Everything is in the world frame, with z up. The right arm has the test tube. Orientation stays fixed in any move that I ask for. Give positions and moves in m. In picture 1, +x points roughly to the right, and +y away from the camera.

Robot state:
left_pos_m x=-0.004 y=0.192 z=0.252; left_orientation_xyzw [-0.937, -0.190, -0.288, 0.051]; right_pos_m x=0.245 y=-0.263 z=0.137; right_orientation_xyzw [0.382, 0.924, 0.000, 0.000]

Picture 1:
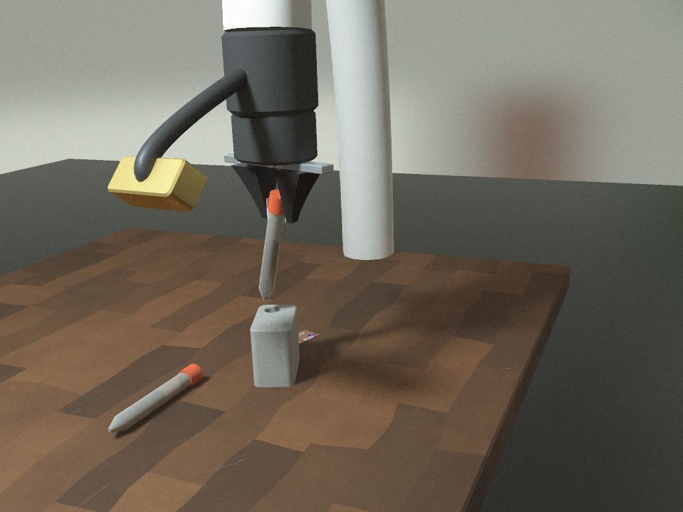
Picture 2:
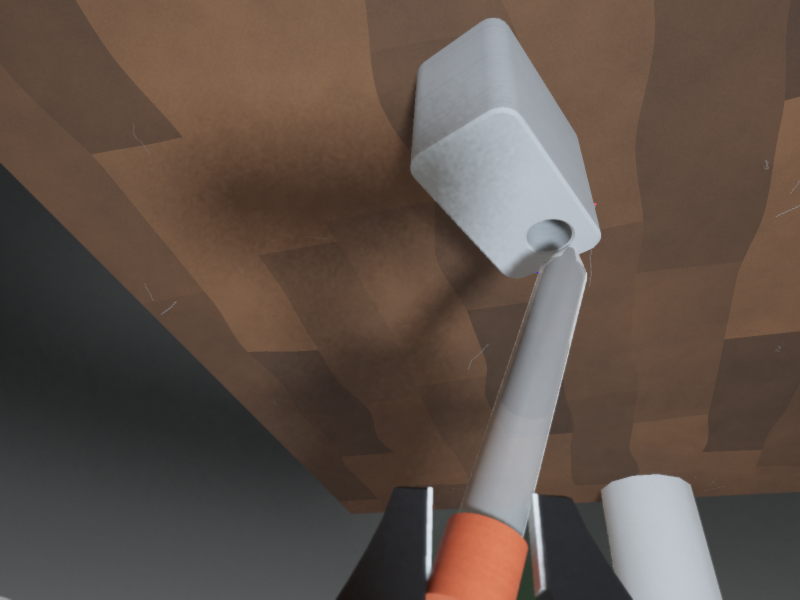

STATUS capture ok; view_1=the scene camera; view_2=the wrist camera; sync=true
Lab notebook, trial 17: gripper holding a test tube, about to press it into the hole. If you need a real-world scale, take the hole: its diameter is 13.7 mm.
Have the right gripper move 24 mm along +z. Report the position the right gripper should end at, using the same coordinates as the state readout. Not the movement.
x=0.245 y=-0.263 z=0.161
